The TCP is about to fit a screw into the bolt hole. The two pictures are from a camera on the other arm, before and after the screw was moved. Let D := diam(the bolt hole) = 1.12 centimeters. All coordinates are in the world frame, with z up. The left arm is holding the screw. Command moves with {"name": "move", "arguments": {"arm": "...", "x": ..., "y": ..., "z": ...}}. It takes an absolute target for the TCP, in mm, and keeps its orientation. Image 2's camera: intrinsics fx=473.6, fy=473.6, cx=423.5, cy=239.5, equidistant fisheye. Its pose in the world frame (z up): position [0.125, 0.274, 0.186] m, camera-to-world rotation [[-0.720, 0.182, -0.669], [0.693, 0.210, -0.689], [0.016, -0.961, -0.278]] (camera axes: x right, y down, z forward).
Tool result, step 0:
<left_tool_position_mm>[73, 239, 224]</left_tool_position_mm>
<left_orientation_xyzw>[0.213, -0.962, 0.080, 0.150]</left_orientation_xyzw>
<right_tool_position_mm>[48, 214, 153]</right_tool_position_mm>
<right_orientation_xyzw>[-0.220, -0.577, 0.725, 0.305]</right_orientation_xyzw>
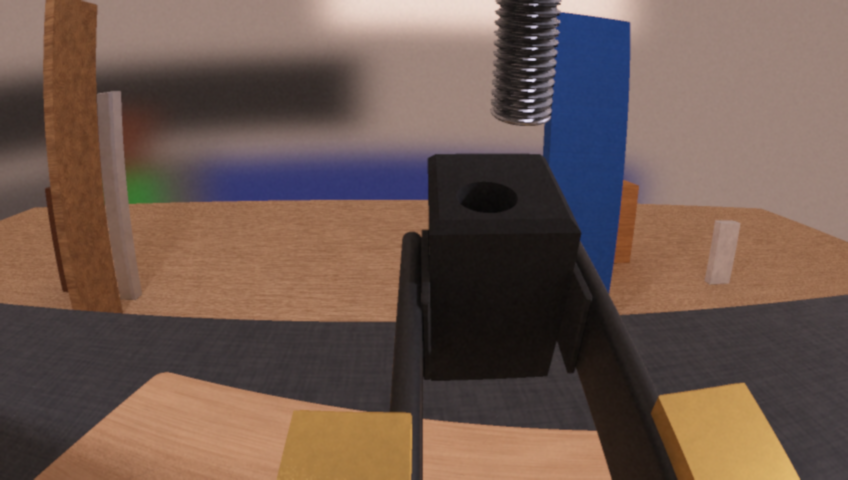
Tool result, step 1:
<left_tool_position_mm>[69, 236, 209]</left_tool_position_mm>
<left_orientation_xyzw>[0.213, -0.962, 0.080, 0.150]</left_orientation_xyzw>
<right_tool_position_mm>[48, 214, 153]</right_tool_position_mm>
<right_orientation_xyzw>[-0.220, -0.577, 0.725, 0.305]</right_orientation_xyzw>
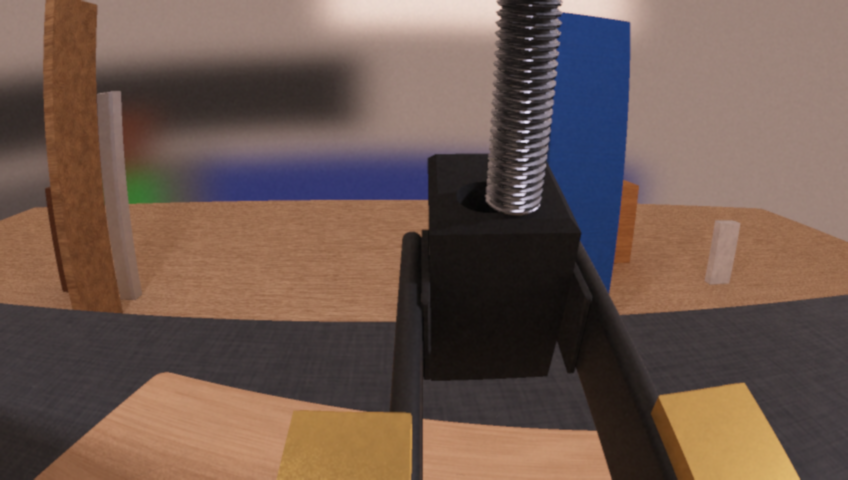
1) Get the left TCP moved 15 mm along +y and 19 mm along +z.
{"name": "move", "arguments": {"arm": "left", "x": 69, "y": 251, "z": 228}}

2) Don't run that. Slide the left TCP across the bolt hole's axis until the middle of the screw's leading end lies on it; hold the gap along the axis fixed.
{"name": "move", "arguments": {"arm": "left", "x": 71, "y": 231, "z": 210}}

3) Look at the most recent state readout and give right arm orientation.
[-0.220, -0.577, 0.725, 0.305]
